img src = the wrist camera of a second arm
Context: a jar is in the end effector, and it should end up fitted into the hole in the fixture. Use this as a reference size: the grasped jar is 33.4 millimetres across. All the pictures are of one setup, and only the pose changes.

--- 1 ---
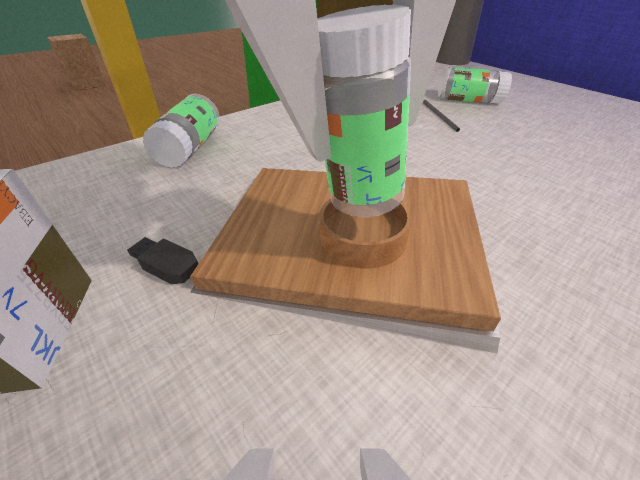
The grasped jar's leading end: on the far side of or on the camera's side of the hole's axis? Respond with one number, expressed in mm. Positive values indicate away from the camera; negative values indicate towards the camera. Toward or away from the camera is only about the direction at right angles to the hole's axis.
-3.1
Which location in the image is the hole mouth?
[364, 214]
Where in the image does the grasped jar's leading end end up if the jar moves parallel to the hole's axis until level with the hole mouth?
[365, 218]

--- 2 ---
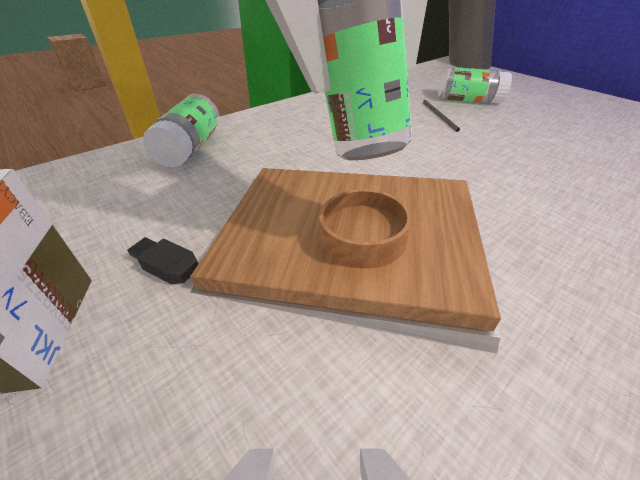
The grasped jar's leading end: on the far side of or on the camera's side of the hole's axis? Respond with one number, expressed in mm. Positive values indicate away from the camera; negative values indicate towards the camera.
+7.4
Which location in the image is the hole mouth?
[364, 214]
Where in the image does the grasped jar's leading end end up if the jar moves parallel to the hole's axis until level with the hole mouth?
[369, 205]

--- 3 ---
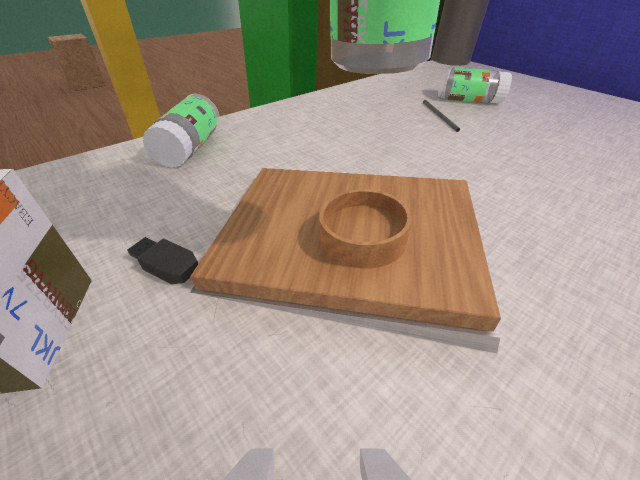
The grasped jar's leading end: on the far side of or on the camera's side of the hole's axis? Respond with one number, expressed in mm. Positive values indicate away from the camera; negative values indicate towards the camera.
-1.8
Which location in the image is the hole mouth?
[364, 214]
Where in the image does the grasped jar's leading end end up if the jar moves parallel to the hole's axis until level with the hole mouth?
[368, 216]

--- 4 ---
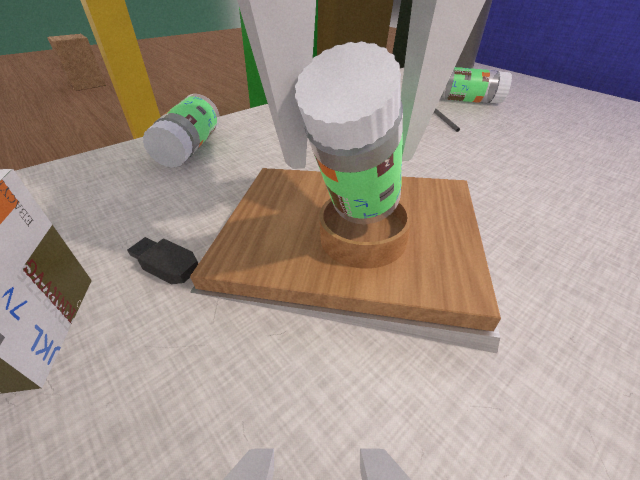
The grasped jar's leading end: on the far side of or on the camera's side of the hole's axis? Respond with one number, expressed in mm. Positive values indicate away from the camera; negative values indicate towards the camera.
+6.4
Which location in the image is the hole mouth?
[364, 214]
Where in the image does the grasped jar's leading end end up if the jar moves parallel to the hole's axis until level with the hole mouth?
[365, 206]

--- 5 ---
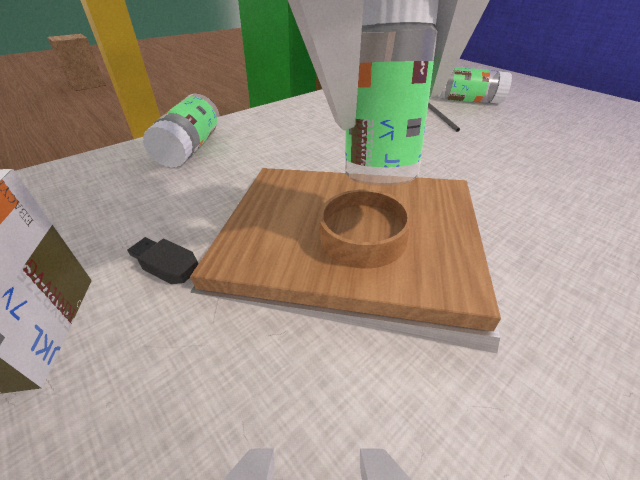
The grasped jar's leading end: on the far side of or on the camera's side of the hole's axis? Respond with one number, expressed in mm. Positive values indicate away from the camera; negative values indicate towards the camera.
+4.9
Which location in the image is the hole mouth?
[364, 214]
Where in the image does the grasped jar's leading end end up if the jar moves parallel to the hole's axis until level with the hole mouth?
[377, 209]

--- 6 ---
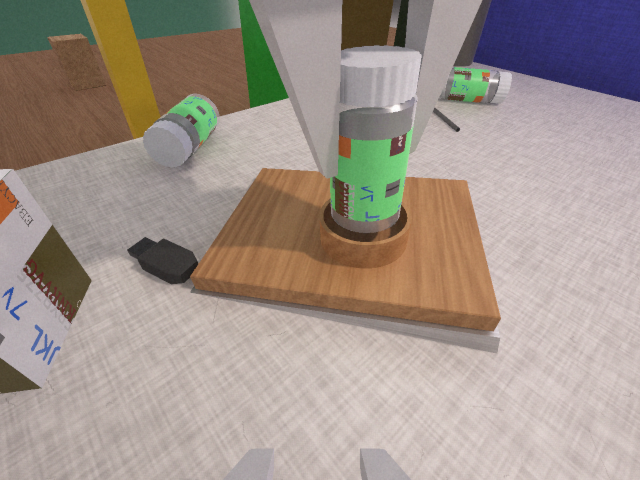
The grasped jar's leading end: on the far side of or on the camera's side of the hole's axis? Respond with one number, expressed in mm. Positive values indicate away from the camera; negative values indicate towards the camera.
0.0
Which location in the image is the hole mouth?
[364, 214]
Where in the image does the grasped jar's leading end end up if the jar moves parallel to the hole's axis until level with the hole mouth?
[364, 214]
